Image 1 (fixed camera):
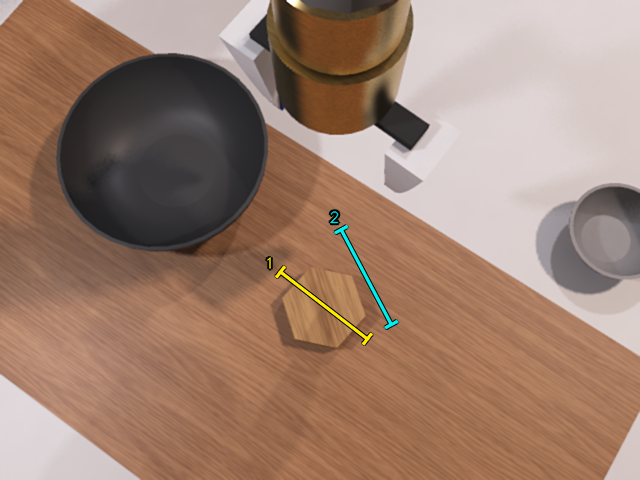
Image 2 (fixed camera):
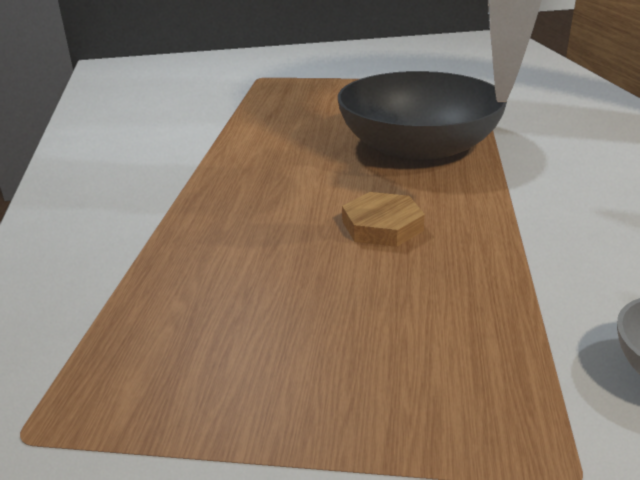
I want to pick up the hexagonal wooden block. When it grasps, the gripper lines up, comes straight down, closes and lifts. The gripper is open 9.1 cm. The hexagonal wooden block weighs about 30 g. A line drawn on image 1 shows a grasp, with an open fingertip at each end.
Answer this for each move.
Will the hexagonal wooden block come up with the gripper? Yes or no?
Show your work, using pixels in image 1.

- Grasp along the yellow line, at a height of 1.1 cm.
Open fingertips: (280, 271) and (367, 338)
Way in: clear.
The fingers overlap it by 0.5 cm from their tips.
Width at the pads: 6.0 cm
Once gripped, the pads press on it head-on.
Weight: about 30 g
Center of mass: (323, 308), 0.2 cm horizontally from the middle of where it's gripped
The pads can hold that.
Answer: Yes
